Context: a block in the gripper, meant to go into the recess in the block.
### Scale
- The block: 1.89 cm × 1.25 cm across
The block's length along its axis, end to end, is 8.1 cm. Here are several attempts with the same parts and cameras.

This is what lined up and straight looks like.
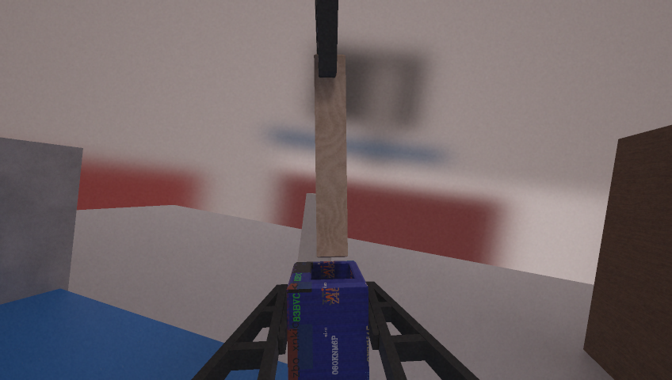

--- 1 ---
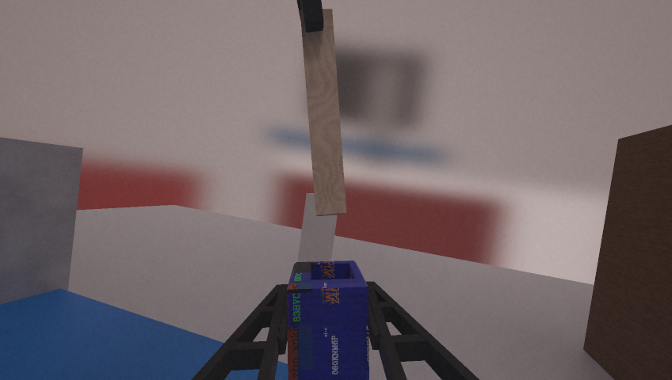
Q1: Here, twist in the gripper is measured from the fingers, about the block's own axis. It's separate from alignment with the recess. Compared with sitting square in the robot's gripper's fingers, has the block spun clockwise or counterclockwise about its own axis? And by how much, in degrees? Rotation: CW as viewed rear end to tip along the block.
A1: 0°

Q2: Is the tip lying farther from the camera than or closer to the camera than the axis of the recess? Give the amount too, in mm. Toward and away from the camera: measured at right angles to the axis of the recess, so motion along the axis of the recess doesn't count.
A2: Farther, 1.9 mm

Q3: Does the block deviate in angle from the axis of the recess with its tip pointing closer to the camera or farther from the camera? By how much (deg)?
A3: Farther, 3°
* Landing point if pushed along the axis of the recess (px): x=331, y=268
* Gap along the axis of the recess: 25.0 mm

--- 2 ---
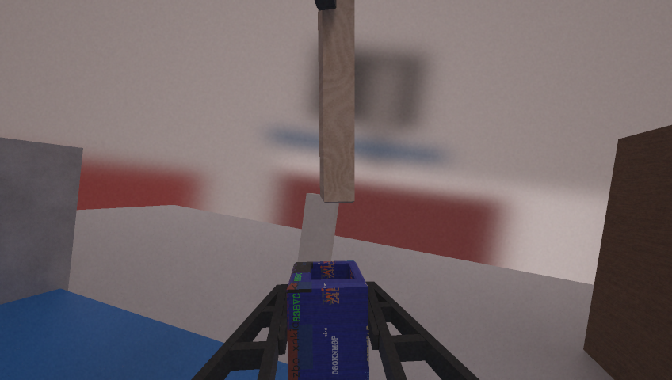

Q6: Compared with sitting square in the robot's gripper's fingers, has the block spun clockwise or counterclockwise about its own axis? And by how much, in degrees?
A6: Counterclockwise, 17°

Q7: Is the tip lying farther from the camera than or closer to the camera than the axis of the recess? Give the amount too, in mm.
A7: Farther, 0.8 mm

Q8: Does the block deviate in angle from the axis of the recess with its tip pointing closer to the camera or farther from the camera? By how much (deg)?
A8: Farther, 5°
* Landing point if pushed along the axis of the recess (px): x=337, y=269
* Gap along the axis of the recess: 30.4 mm

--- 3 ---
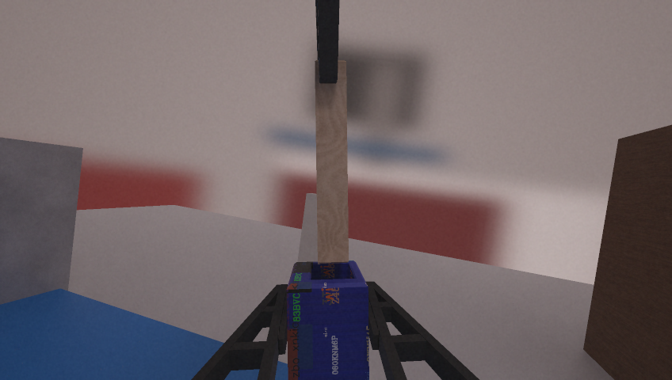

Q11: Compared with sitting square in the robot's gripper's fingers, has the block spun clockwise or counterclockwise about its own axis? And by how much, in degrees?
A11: 0°

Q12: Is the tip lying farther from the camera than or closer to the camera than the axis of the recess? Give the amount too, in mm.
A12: Farther, 0.2 mm

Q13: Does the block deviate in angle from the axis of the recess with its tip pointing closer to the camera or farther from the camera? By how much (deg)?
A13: 0°
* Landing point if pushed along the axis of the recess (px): x=332, y=269
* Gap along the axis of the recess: 5.3 mm

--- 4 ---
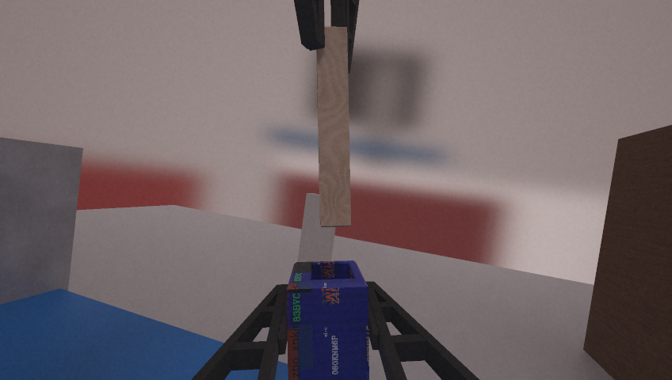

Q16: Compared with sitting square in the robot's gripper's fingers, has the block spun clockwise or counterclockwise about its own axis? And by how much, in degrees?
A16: Counterclockwise, 26°

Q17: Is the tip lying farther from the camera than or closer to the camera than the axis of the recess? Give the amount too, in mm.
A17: Farther, 1.4 mm

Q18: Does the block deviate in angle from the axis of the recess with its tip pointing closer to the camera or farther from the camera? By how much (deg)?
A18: 0°
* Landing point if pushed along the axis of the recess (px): x=335, y=268
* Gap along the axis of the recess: 19.7 mm

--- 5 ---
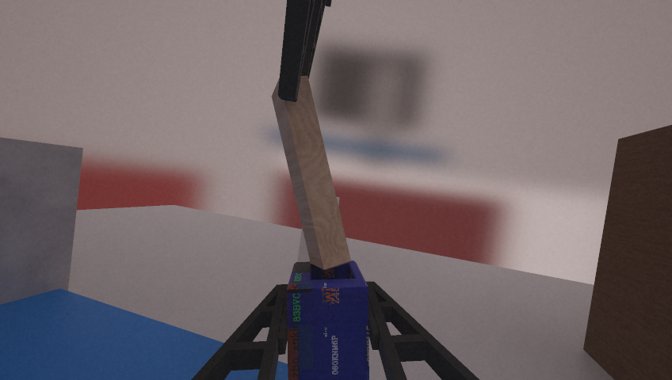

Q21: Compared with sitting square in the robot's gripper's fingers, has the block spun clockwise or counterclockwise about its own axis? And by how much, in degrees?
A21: Counterclockwise, 19°

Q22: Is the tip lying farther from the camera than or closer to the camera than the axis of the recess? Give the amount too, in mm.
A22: Farther, 2.9 mm

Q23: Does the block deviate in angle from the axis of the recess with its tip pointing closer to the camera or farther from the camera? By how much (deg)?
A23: Closer, 2°
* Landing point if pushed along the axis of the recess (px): x=330, y=268
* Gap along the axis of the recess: 2.2 mm
